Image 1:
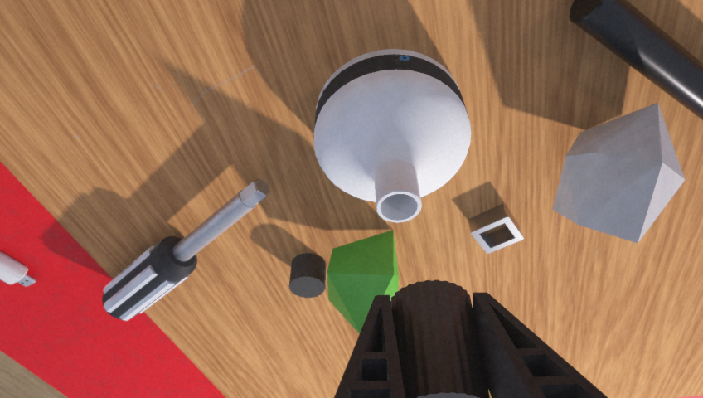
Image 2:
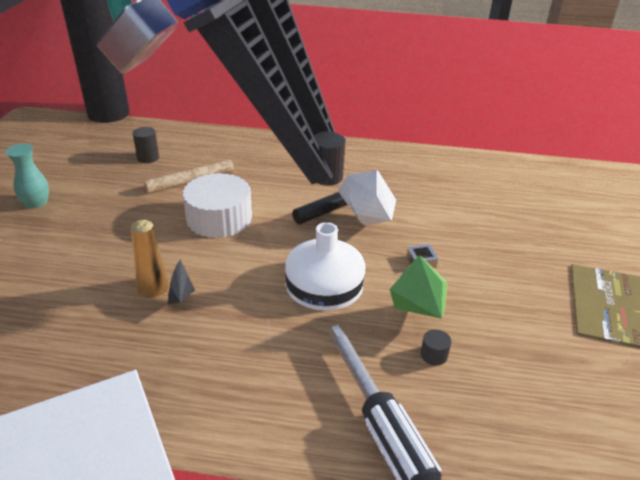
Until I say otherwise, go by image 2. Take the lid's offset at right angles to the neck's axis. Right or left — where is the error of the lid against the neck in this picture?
Left
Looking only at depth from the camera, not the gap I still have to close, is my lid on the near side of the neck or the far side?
It's on the far side.
